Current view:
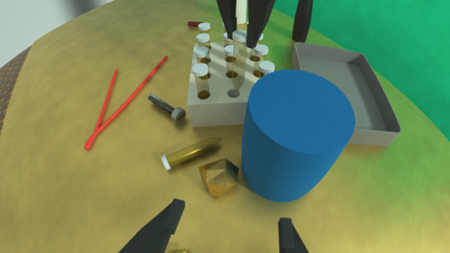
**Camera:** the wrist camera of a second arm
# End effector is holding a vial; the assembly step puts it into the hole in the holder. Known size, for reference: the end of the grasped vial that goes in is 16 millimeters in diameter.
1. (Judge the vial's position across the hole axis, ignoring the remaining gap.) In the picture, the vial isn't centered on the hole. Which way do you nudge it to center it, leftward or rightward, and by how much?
Leftward, 4.9 mm
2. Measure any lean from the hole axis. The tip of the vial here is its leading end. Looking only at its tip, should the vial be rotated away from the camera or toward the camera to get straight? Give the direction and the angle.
Away from the camera, 3°
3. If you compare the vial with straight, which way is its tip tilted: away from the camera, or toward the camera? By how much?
Toward the camera, 3 degrees
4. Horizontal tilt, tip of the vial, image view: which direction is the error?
Left
